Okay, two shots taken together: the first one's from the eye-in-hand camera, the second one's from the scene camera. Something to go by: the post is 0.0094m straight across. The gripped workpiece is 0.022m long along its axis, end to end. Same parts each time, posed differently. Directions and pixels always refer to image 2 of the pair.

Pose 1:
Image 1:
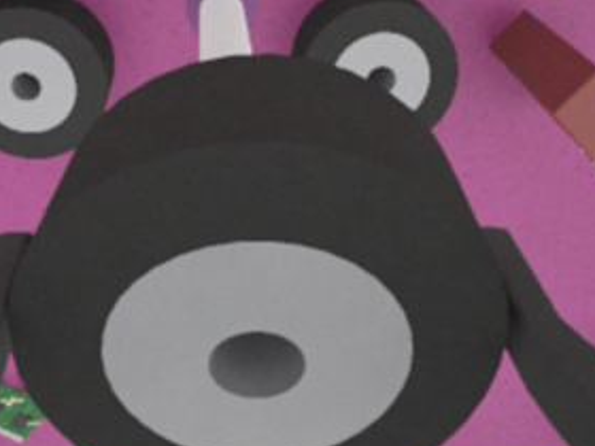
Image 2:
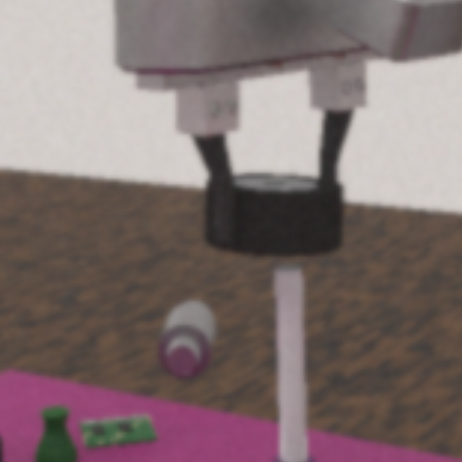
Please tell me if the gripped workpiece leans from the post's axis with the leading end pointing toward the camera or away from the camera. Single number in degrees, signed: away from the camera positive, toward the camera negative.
-3

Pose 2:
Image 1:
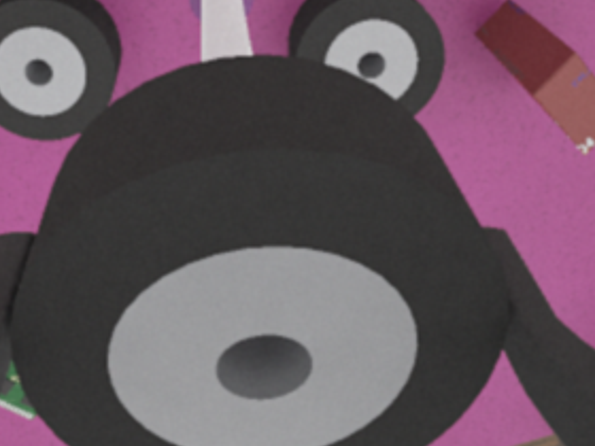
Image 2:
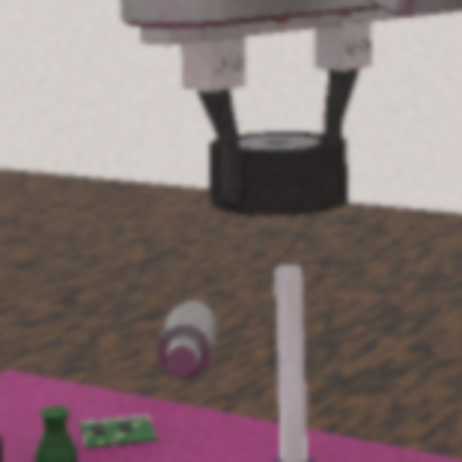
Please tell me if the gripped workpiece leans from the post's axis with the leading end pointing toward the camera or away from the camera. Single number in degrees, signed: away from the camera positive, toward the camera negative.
0

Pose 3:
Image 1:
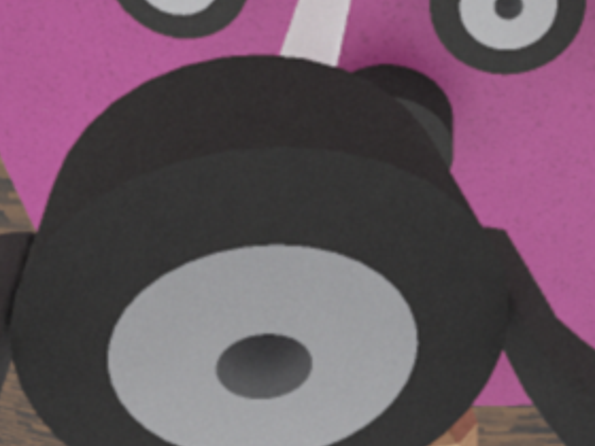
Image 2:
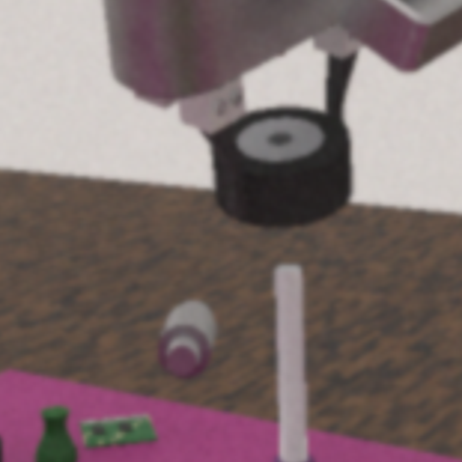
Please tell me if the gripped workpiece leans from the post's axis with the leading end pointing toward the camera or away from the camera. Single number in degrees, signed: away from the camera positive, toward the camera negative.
19
